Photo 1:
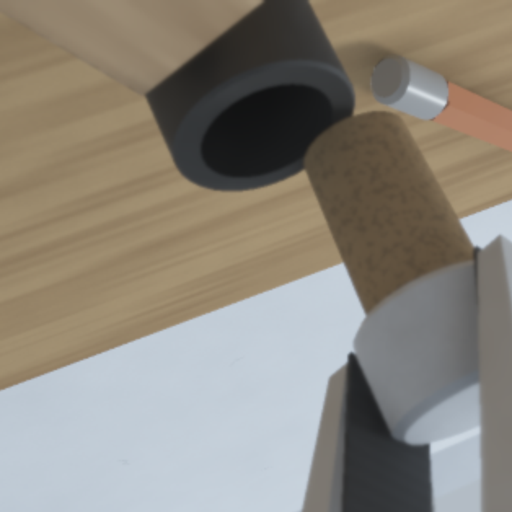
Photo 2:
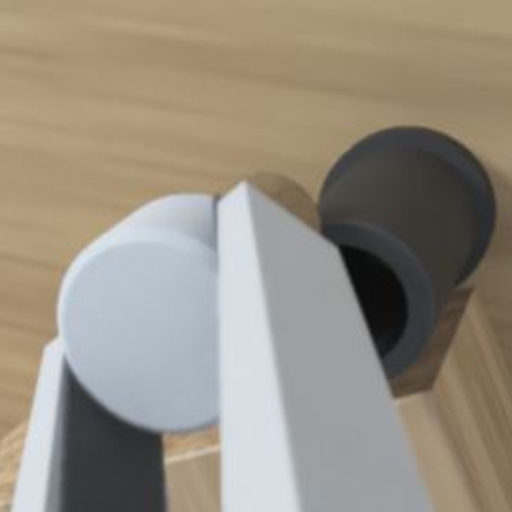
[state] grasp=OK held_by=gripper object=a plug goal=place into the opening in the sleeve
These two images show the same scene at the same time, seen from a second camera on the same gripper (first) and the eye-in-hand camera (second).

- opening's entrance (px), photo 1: (268, 133)
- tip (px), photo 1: (355, 147)
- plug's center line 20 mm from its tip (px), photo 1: (424, 289)
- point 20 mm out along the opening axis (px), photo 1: (341, 286)
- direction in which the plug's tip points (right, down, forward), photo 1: [-0.41, -0.87, 0.27]
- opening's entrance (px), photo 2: (343, 306)
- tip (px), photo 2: (265, 226)
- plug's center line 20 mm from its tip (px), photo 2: (208, 283)
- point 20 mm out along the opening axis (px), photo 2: (295, 377)
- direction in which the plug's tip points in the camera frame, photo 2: [0.36, -0.39, 0.85]
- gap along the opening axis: 0.3 mm
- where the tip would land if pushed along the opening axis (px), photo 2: (266, 225)
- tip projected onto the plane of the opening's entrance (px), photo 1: (354, 146)
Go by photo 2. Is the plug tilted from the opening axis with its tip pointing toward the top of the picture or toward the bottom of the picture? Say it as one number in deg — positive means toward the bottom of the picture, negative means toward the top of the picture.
1
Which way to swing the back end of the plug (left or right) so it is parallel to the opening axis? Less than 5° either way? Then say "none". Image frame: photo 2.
none
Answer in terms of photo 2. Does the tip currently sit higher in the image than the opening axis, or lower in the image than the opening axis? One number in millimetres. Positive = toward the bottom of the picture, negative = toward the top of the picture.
-8.7
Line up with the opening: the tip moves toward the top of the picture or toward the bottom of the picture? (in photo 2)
down
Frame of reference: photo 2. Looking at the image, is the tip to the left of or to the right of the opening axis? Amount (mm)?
9.7 mm left
